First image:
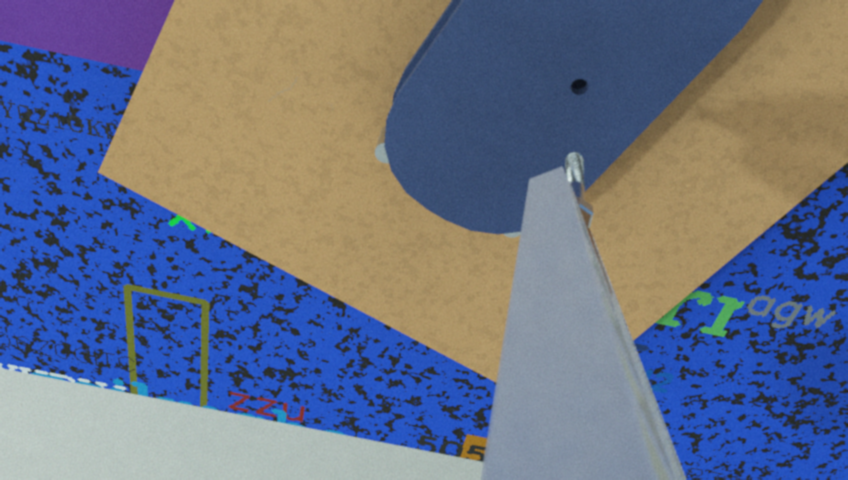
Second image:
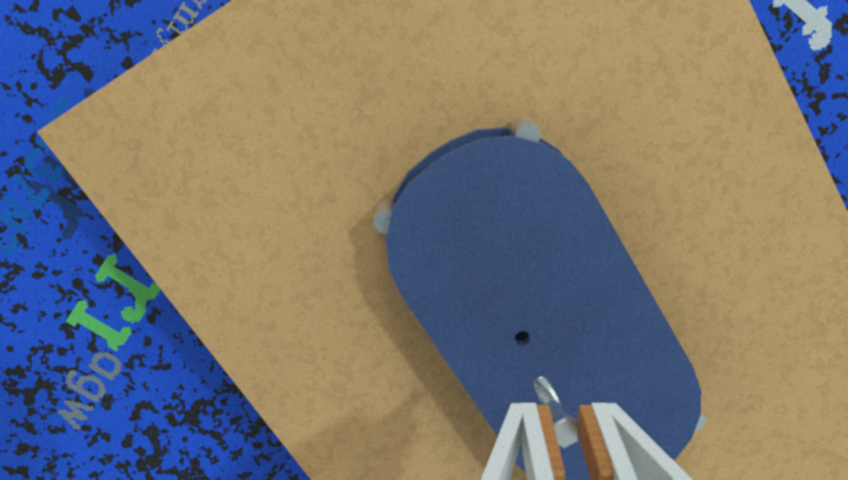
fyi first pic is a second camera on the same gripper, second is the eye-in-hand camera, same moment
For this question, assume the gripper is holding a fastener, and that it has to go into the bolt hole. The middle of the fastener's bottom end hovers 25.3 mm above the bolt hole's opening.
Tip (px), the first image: (574, 159)
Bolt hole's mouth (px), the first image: (579, 86)
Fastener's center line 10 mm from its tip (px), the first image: (575, 191)
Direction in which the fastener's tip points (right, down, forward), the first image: [0.14, -0.58, 0.80]
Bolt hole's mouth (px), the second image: (522, 338)
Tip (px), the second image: (541, 384)
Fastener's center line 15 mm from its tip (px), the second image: (560, 425)
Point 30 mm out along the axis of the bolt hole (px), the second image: (547, 411)
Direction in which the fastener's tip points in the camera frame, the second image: [-0.06, -0.25, 0.97]
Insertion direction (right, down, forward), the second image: [-0.03, -0.29, 0.96]
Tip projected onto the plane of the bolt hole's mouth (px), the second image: (521, 326)
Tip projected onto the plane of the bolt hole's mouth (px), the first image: (565, 93)
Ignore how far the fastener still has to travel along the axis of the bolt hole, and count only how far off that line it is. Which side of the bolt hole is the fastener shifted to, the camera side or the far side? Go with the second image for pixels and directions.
The camera side, 2.8 mm.
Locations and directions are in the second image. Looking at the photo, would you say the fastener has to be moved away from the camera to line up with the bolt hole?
Yes
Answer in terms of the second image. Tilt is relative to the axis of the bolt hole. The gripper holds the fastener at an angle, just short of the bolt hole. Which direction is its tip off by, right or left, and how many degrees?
Left, 2 degrees
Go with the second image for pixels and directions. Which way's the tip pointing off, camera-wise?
Away from the camera.
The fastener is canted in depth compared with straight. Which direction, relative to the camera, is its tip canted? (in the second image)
Away from the camera
